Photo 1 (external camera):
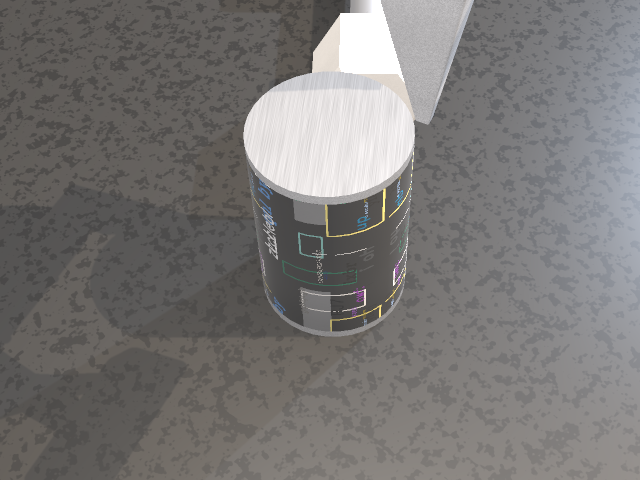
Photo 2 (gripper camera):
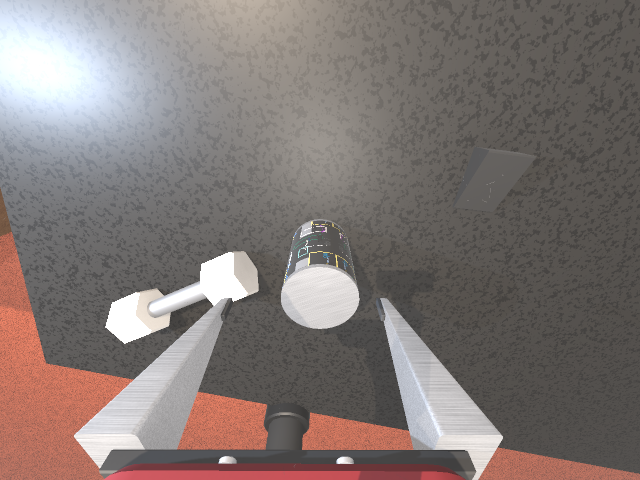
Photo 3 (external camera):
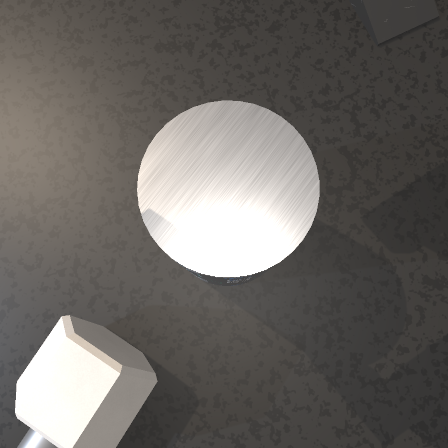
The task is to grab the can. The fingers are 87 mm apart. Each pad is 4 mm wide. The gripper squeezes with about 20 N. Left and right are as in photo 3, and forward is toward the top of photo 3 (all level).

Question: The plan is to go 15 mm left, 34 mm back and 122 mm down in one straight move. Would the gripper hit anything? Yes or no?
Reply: Yes
